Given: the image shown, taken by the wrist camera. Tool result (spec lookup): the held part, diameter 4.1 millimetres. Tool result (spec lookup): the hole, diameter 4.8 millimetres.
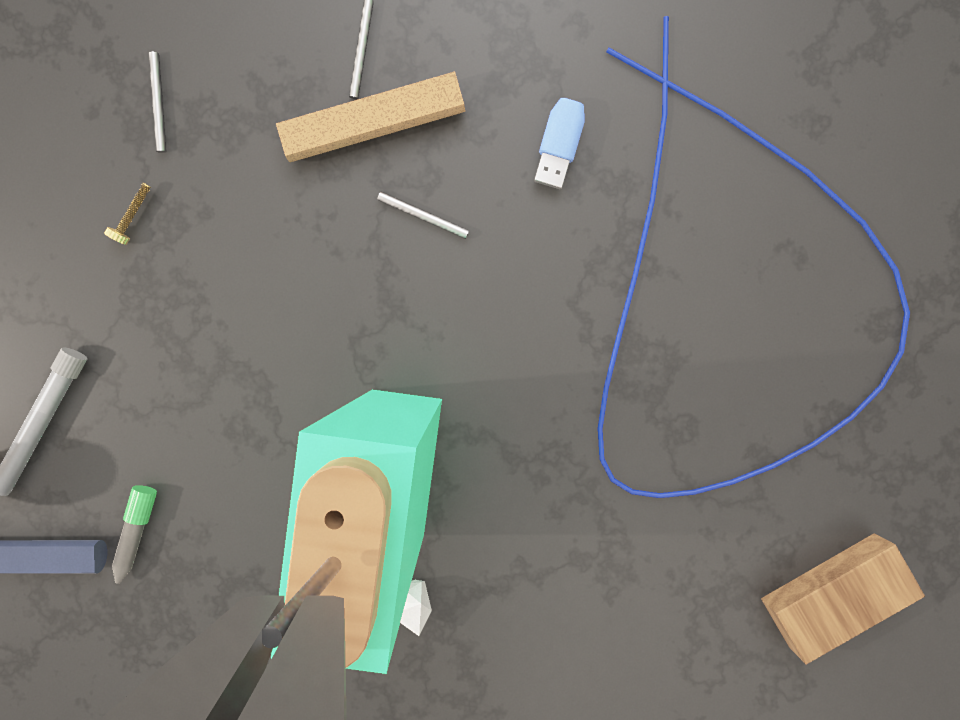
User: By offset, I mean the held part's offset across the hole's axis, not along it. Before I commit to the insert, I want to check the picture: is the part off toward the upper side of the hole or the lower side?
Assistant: It's off toward the lower side in the picture.

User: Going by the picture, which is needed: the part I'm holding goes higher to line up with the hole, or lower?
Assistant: higher

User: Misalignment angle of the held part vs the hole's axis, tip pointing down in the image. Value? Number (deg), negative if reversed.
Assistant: 1

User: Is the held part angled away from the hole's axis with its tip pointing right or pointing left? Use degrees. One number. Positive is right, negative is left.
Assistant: 4

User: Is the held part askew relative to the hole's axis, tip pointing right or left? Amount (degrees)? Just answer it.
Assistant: Right, 4°
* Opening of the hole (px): [334, 519]
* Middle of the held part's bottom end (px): [333, 565]
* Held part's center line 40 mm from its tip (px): [273, 634]
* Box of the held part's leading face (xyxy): [324, 556, 341, 573]
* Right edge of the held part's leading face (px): [341, 565]
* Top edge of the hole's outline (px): [334, 510]
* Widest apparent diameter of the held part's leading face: 17 px
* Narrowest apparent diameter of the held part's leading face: 16 px
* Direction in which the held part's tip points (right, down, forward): [0.07, -0.04, 1.00]
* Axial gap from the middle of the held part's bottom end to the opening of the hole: 4 mm
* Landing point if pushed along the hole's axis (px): [336, 559]
